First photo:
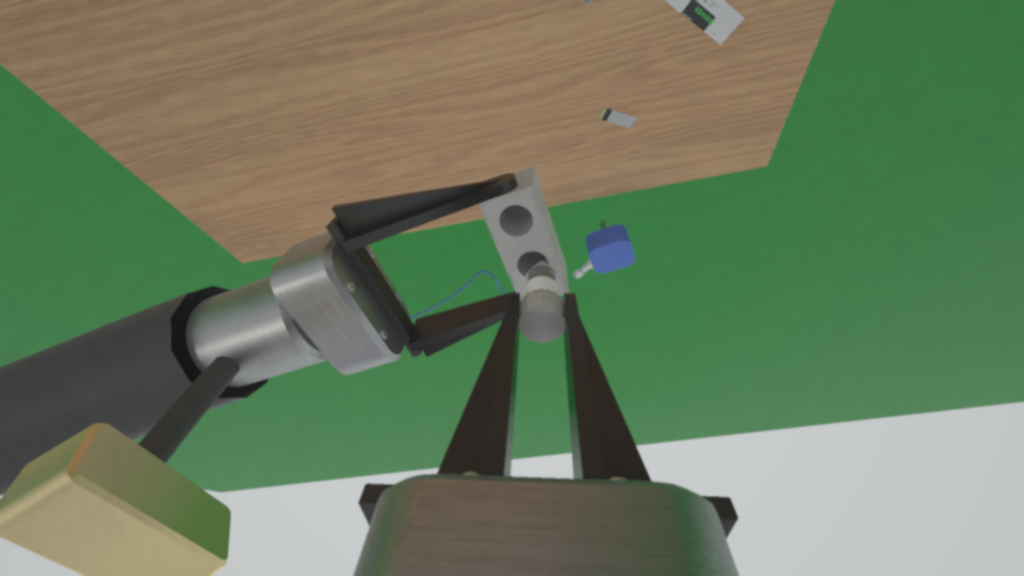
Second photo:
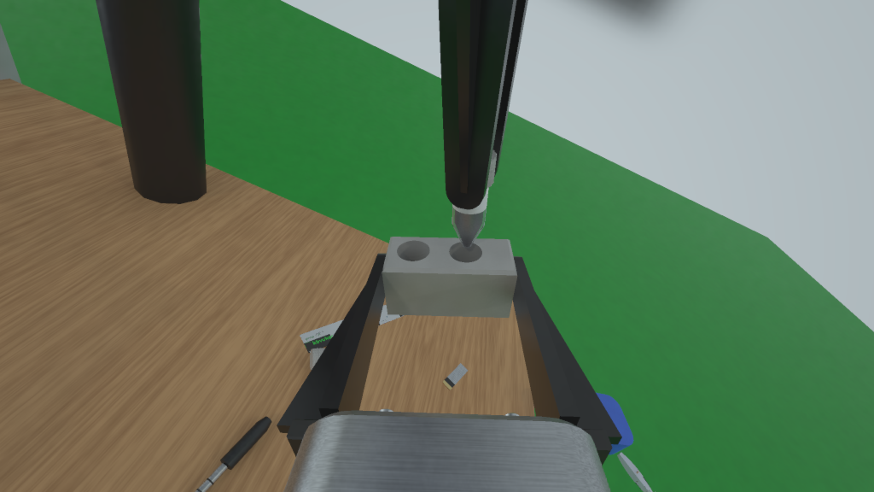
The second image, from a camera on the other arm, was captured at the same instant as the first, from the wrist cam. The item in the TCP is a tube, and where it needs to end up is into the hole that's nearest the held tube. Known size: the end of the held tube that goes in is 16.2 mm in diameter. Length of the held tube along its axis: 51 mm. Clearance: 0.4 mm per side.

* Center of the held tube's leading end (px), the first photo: (541, 264)
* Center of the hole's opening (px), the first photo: (532, 265)
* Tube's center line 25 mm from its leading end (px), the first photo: (541, 290)
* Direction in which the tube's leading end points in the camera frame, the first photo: [0.05, -0.56, 0.83]
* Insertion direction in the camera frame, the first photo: [0.05, -0.56, 0.83]
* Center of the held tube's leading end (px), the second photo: (466, 246)
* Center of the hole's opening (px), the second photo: (465, 251)
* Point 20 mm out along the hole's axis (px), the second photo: (467, 219)
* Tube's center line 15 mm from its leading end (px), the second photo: (468, 222)
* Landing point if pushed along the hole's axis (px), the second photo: (466, 246)
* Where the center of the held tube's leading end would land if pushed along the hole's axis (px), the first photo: (541, 263)
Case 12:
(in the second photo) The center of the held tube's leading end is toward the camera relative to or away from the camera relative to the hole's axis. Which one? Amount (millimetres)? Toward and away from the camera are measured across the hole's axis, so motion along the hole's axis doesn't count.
4.6 mm away
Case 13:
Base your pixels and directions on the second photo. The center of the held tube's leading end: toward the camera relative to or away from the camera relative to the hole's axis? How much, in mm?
4.6 mm away
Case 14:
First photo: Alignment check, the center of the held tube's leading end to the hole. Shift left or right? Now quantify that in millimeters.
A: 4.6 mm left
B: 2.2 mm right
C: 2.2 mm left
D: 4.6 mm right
A
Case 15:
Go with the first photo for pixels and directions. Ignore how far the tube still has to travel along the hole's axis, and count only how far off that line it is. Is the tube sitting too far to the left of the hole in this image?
No
